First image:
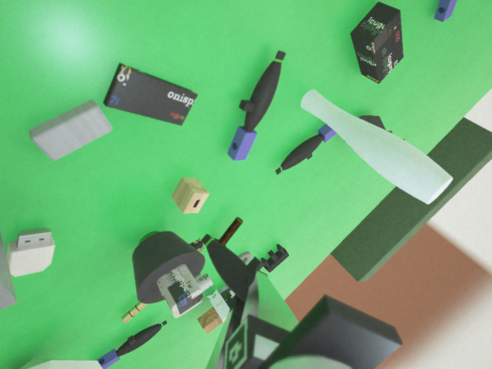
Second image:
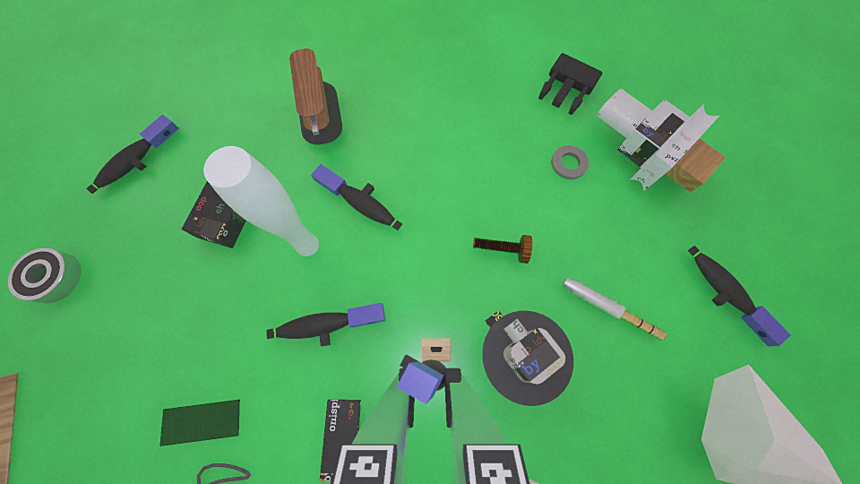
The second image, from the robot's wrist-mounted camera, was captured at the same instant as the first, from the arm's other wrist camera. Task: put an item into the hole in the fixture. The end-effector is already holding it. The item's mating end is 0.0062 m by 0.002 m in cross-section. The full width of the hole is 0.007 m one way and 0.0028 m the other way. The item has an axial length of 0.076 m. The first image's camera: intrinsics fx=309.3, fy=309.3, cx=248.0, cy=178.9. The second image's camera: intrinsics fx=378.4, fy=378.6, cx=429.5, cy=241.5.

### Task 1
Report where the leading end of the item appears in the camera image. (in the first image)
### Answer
(204, 237)

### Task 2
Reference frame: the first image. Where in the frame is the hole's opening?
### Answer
(196, 203)

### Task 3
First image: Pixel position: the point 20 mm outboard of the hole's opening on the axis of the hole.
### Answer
(212, 224)

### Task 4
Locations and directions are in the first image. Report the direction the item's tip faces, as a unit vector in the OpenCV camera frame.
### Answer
[-0.62, -0.52, 0.59]

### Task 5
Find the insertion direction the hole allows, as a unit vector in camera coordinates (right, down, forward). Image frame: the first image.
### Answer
[-0.59, -0.62, 0.52]

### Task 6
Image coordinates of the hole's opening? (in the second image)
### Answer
(436, 349)

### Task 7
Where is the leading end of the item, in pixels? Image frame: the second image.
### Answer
(439, 371)

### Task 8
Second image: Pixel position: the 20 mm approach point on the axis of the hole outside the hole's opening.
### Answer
(436, 348)

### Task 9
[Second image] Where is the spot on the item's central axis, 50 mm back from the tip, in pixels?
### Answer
(427, 378)

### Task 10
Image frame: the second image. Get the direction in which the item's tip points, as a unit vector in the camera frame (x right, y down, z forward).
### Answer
[0.12, 0.27, 0.95]

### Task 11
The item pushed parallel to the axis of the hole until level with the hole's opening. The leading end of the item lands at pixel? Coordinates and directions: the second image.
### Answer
(438, 370)

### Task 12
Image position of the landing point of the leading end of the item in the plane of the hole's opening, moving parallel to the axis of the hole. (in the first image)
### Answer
(181, 204)

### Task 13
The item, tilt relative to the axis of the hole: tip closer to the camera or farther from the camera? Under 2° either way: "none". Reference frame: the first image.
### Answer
farther

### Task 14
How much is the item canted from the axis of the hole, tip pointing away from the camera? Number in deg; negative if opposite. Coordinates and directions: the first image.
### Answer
6.0

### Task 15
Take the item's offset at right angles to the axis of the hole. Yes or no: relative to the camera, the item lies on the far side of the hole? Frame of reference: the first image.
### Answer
No

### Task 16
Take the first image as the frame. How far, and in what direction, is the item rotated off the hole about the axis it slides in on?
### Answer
28.0 degrees clockwise

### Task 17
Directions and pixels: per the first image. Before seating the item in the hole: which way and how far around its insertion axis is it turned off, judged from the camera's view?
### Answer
clockwise 28.0°

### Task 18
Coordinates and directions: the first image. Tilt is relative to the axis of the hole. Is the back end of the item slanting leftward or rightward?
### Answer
It slants rightward.

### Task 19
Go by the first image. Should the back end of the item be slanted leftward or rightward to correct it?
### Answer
It should be slanted leftward.
